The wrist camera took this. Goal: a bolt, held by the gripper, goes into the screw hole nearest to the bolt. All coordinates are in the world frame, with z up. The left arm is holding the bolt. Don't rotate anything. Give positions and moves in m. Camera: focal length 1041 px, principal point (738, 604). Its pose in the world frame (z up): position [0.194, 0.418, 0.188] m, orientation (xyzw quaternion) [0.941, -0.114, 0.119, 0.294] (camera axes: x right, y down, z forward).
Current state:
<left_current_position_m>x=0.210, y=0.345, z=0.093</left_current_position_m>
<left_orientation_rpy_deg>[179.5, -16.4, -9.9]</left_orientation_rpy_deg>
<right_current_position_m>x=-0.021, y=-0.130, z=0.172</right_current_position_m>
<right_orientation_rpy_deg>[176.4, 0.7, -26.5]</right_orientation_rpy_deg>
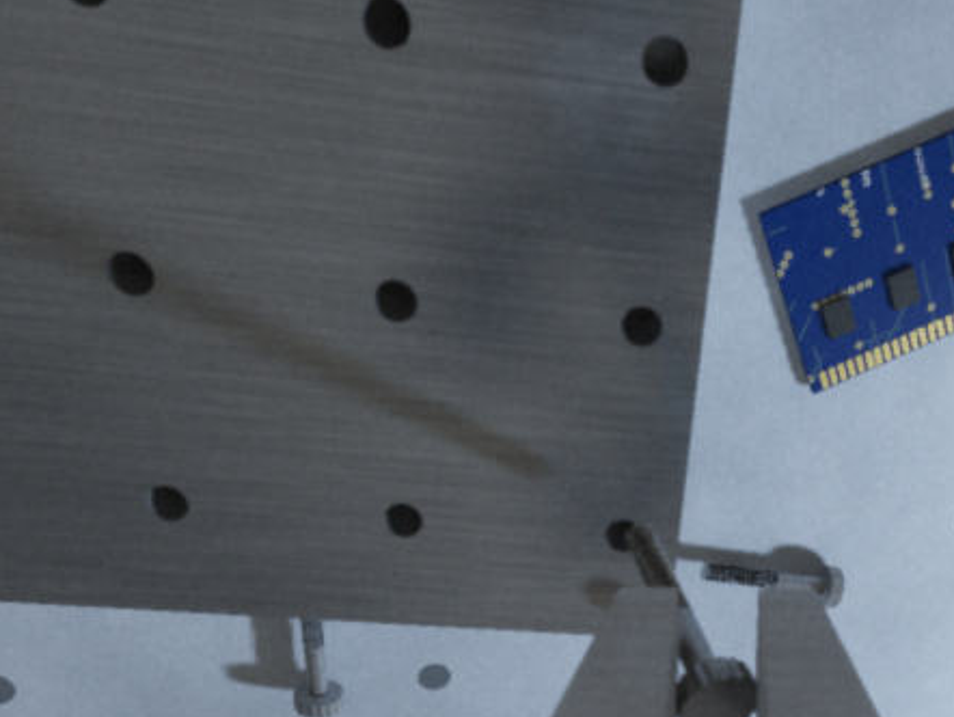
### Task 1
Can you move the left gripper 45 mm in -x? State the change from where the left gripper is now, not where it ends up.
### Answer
x=-0.045, y=0.000, z=0.000
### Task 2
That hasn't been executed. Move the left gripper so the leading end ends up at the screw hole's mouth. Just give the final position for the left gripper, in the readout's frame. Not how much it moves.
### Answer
x=0.208, y=0.342, z=0.088
